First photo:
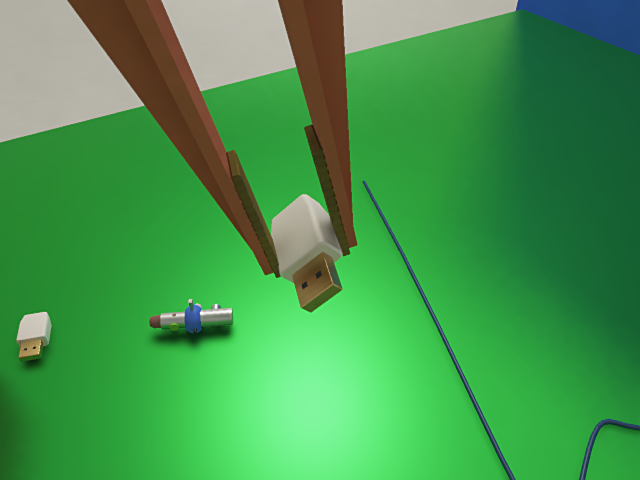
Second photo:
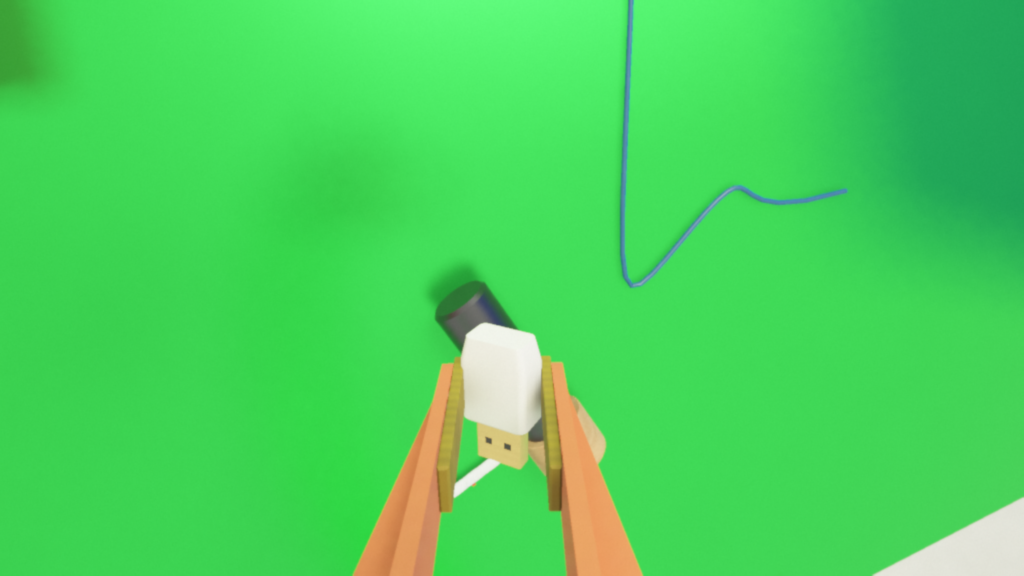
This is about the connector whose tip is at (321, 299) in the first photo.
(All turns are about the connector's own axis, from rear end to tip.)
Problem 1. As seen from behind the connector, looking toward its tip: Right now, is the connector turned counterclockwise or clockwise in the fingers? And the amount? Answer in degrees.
29° clockwise

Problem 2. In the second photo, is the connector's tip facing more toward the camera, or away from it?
Away
